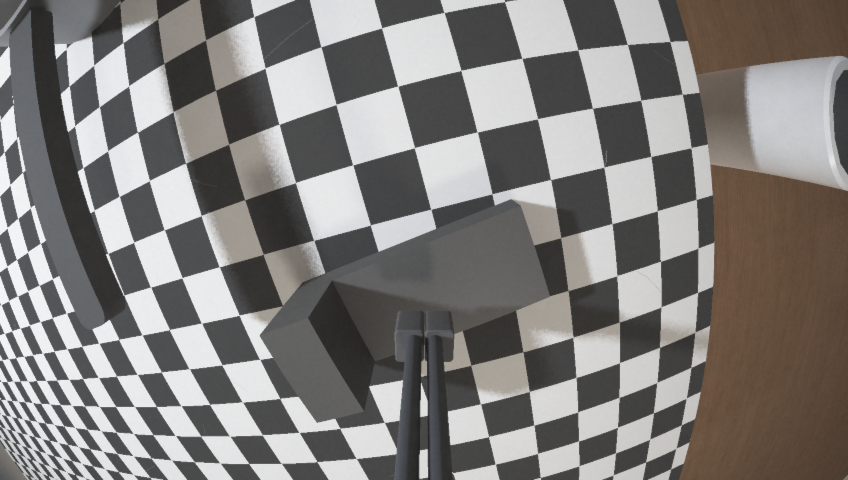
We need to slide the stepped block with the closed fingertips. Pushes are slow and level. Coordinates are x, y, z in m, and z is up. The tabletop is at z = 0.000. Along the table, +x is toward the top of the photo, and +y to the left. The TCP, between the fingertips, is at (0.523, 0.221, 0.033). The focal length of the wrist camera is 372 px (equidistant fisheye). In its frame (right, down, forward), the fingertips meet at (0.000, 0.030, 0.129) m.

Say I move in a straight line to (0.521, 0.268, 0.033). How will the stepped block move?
It slides along with almost no turn.

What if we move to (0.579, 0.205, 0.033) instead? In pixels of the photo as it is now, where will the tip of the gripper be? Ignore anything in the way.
(475, 165)

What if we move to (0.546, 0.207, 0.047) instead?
(473, 280)

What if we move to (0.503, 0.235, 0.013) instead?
(391, 344)
